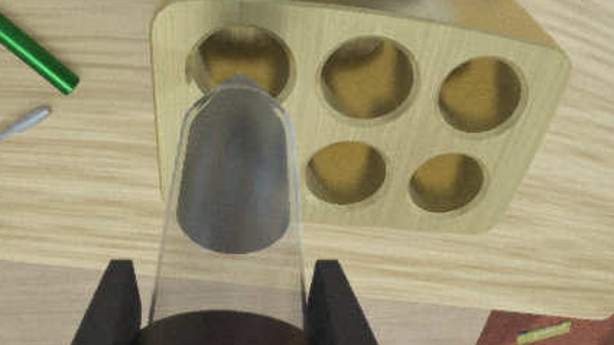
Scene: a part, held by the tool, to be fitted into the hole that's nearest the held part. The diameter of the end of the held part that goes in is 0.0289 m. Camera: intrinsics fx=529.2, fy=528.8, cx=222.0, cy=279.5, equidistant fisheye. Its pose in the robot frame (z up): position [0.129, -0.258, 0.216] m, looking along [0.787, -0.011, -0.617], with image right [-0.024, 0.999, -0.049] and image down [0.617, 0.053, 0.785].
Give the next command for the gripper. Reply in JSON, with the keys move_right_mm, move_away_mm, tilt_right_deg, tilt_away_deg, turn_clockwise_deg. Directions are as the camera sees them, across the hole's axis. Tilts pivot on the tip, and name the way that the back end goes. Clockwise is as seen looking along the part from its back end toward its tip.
{"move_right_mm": 0.2, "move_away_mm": 0.2, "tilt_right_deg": 0, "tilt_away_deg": 0, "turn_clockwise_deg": 0}
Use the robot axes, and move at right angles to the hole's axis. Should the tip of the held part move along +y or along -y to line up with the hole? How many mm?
+y, 0.2 mm
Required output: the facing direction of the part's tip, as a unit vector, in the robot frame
[0.00, 0.00, -1.00]
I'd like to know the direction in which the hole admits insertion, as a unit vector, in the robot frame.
[0.00, 0.00, -1.00]
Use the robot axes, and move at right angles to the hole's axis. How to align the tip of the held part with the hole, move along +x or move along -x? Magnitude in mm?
+x, 0.2 mm
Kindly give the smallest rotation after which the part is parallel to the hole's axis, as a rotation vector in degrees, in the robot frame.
[0, 0, 0]
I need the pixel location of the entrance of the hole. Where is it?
(240, 73)
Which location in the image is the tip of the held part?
(239, 84)
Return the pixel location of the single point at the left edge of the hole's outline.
(191, 71)
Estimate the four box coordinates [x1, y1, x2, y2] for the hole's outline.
[192, 29, 290, 113]
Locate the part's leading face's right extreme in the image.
(252, 84)
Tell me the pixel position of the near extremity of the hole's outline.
(242, 29)
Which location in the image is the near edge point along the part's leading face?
(240, 73)
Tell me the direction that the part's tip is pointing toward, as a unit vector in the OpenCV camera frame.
[0.05, -0.79, 0.61]
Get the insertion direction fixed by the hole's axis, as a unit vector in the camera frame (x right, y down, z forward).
[0.05, -0.79, 0.62]
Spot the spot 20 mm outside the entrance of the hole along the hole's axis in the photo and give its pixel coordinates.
(239, 108)
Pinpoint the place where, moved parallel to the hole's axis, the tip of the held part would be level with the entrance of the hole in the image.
(240, 72)
